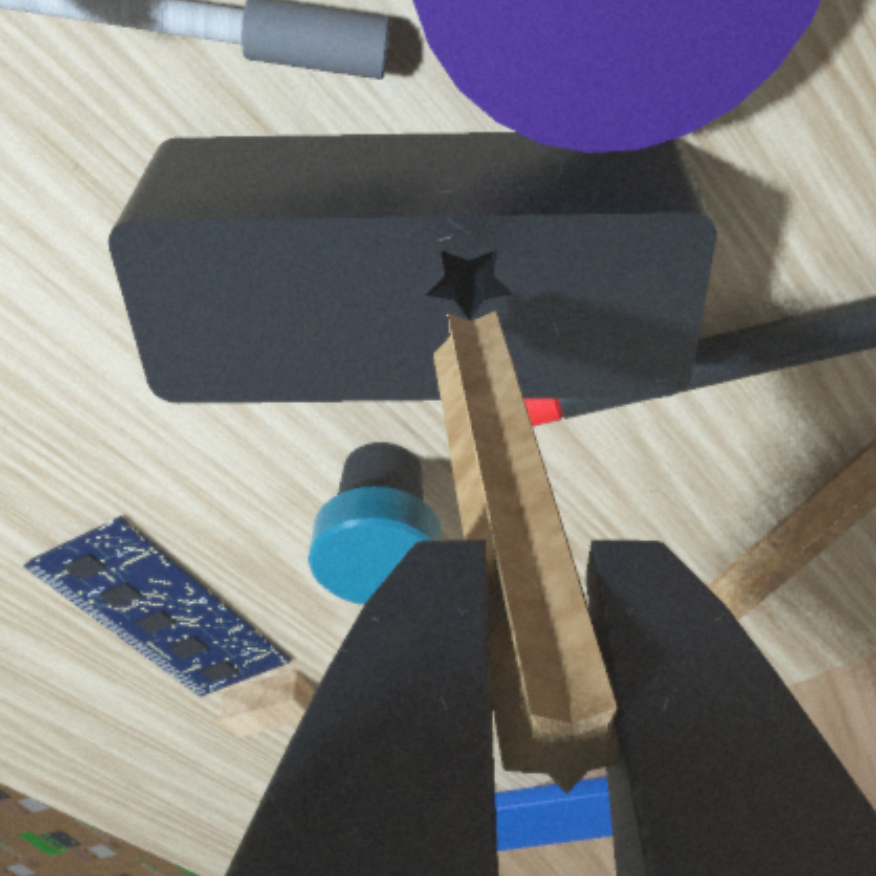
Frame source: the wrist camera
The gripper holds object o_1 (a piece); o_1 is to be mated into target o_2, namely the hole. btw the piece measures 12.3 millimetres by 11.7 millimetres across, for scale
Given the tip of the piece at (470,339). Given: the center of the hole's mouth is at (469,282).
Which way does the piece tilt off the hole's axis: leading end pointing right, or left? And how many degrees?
Left, 6 degrees
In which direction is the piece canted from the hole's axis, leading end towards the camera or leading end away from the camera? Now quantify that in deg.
Away, 8 degrees
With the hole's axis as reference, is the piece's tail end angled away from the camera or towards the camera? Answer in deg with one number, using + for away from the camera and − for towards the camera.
-8
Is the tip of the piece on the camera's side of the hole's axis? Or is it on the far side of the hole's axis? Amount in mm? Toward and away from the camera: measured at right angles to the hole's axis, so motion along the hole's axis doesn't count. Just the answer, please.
Far side, 1.4 mm
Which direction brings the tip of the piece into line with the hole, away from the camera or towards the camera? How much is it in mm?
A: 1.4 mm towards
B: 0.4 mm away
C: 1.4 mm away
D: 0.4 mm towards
A
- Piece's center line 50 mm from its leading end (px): (520,543)
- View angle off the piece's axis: 29 degrees
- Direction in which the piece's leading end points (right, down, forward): [-0.10, -0.52, 0.85]
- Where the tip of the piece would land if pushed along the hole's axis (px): (469,289)
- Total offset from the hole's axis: 1.4 mm
